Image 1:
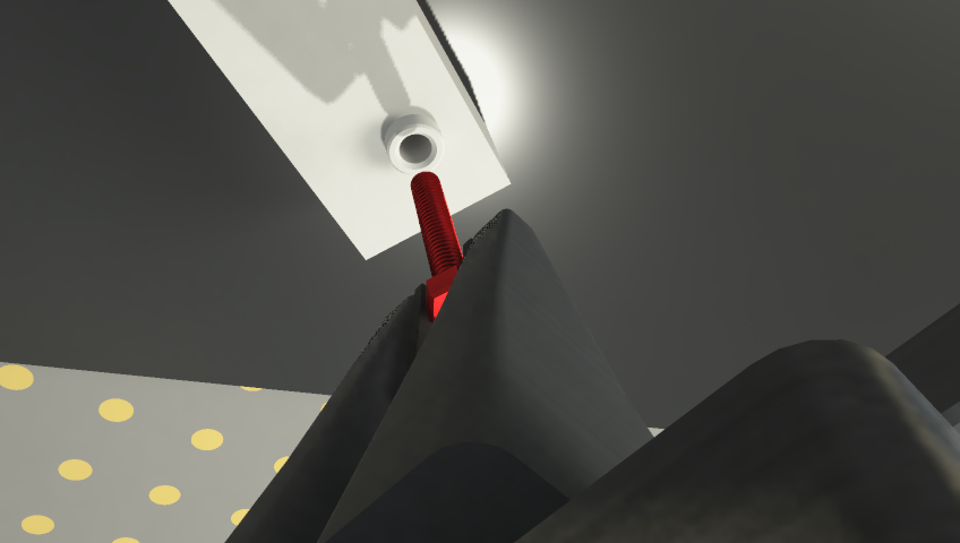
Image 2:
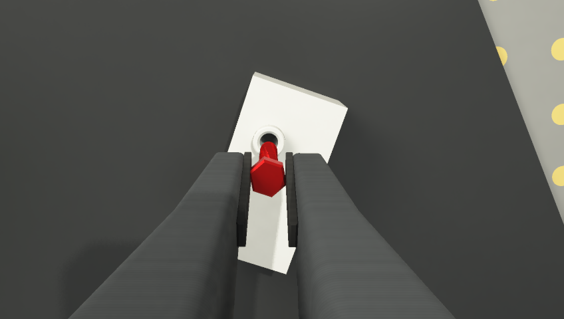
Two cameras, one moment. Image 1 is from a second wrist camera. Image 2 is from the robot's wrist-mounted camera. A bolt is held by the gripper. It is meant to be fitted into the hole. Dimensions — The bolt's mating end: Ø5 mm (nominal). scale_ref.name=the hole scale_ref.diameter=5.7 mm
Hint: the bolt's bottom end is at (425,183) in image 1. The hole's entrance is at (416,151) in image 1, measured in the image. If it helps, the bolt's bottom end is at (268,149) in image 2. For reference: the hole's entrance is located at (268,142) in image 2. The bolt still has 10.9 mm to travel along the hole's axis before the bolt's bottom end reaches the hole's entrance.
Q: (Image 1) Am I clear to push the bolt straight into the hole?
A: Yes. It's lined up and straight, so push it straight in.

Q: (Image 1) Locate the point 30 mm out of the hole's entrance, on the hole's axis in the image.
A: (443,251)

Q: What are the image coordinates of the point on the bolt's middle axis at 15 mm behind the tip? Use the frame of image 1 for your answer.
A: (439,235)

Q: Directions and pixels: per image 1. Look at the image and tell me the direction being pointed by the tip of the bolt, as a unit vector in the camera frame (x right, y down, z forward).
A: [-0.19, -0.59, 0.78]

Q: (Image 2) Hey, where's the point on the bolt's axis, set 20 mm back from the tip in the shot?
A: (268,166)

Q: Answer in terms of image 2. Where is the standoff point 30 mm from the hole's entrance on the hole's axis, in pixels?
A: (268,165)

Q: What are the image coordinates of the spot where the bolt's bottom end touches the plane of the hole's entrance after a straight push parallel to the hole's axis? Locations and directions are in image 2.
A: (268,142)

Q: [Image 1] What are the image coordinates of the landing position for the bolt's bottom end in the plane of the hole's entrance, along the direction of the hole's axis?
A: (416,151)
